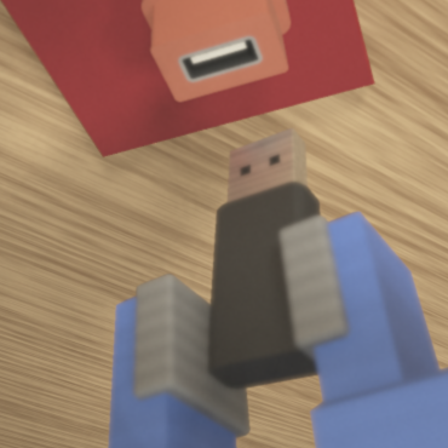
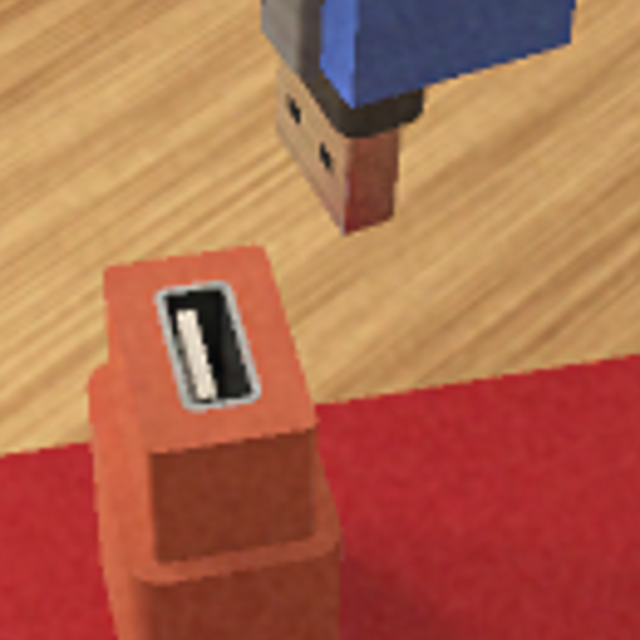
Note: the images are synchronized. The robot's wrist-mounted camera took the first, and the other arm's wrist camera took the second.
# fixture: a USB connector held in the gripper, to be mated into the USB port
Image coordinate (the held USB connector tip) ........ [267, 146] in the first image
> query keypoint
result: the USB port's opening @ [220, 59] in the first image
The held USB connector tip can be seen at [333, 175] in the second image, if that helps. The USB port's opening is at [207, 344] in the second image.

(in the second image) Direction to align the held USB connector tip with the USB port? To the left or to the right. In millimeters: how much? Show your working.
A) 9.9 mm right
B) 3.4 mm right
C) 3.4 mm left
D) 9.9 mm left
Tip at [333, 175], USB port at [207, 344]
Gap along the axis ≈ 12.3 mm
Pushed straight in, it lands at [331, 290]
Its miss has a component of 124.9 px to the right
Scale that way ≈ 12.64 px/mm
Offset = 124.9 / 12.64 = 9.9 mm
Answer: D
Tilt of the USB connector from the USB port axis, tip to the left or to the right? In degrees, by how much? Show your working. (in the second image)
Tip at [333, 175]
10 mm back along its center line: [339, 84]
If it were straight, that would be at [335, 74]
The difference has a component of 3.7 px to the right
At about 13.54 px/mm, that's 3.7 / 13.54 = 0.3 mm
Its rear end leans asin(0.3 / 10) = 2° that way, so its tip points to the left
Answer: 2° left
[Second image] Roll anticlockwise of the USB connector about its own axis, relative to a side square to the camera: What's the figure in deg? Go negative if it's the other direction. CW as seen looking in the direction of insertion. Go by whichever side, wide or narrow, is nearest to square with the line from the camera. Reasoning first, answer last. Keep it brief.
Across its tip, its midline runs from [307, 184] to [359, 167]
Square to the camera, that would run from [304, 174] to [362, 177]
So it's rolled about 29° anticlockwise
Answer: 29
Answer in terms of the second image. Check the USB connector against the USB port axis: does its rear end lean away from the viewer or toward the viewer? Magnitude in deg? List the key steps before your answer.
If it were straight, the USB connector would be seen about 48° from end-on
It's seen about 42° from end-on
Its rear end leans 48 - 42 = 6° toward the viewer, so its tip points away from the viewer
Answer: 6° toward
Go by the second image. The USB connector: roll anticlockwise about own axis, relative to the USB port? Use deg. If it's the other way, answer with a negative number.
14
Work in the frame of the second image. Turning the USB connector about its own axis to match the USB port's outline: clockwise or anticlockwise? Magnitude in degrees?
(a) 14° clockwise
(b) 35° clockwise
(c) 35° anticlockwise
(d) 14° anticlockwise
a
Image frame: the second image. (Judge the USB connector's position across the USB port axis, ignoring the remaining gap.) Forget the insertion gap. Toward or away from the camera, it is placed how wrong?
Too far away from the camera
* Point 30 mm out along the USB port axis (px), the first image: [230, 194]
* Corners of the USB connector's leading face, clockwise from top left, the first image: [229, 150], [292, 126], [306, 143], [243, 165]
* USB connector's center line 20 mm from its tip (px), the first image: [266, 249]
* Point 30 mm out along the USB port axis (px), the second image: [197, 44]
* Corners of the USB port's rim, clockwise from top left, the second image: [162, 295], [222, 286], [253, 396], [191, 406]
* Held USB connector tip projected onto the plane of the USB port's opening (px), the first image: [260, 97]
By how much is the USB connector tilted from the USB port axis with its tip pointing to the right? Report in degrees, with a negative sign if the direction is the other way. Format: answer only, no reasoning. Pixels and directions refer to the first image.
6
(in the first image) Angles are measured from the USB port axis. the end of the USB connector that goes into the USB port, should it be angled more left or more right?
left
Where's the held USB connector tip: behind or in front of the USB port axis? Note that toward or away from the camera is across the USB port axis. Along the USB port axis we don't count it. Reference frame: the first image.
Behind
